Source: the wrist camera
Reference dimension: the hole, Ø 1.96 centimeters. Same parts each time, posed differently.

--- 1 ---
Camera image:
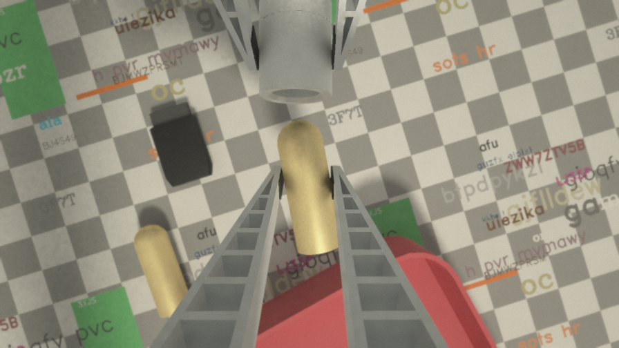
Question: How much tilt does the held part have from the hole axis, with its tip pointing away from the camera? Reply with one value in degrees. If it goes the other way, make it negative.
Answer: -5
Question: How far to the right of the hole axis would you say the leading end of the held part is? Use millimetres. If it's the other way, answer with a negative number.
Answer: +0.1
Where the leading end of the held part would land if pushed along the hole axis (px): (296, 97)
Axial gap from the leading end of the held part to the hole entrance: 9.6 mm

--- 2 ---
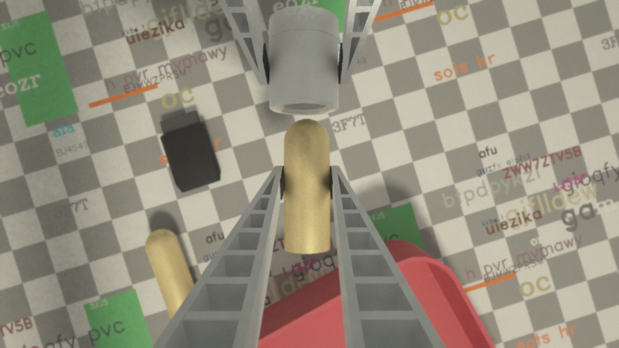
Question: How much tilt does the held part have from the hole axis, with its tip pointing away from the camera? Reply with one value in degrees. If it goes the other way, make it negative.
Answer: 0
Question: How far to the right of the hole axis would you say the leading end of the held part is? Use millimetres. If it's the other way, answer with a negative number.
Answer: +1.1
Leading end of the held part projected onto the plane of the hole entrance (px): (306, 107)
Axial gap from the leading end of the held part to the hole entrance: 5.0 mm

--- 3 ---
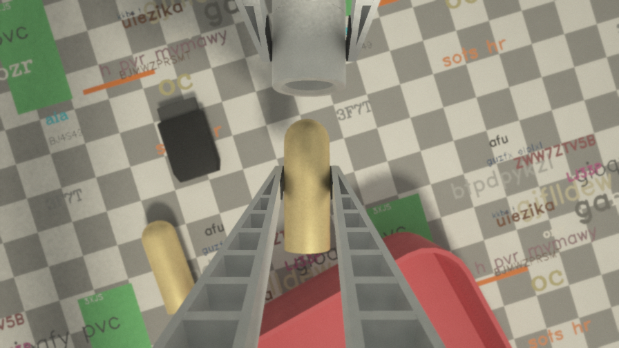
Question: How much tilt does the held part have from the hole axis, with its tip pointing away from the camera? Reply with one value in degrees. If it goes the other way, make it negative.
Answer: 0
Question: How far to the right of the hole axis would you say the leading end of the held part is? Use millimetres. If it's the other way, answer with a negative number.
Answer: -1.1
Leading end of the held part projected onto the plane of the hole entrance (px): (306, 92)
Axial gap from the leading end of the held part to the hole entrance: 11.5 mm

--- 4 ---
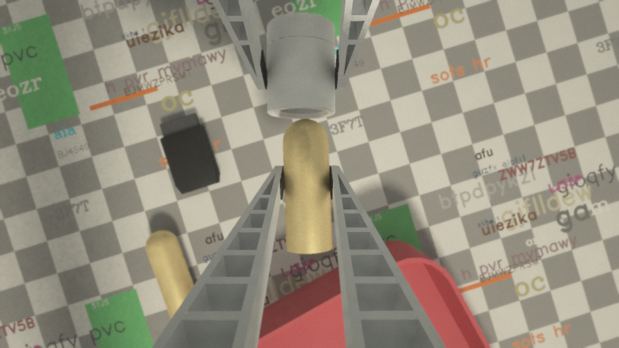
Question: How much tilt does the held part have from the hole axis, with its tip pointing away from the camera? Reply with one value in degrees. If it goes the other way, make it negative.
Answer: 0
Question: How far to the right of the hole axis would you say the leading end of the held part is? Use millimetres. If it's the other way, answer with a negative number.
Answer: +1.5
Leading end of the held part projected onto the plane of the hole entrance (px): (304, 111)
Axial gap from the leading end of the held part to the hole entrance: 3.5 mm

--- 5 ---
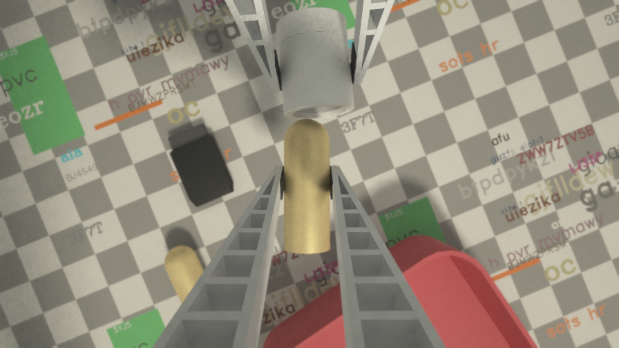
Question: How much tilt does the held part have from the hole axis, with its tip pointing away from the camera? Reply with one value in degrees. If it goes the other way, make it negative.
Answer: 0
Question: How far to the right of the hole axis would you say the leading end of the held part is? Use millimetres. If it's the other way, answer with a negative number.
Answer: -5.5
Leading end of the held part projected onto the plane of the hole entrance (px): (306, 113)
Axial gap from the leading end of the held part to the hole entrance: 2.5 mm

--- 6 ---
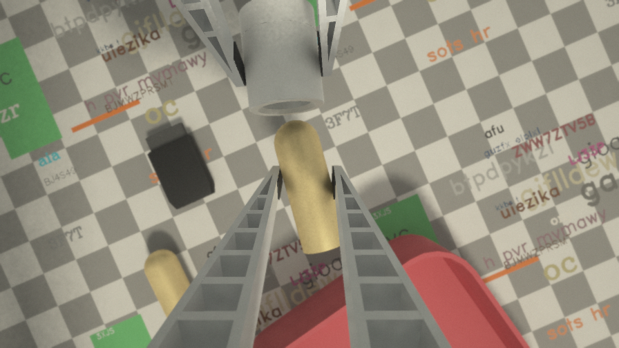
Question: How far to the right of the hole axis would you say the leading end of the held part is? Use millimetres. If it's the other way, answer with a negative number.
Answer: +0.9
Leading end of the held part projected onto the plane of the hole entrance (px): (289, 112)
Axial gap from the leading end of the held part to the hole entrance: 4.0 mm
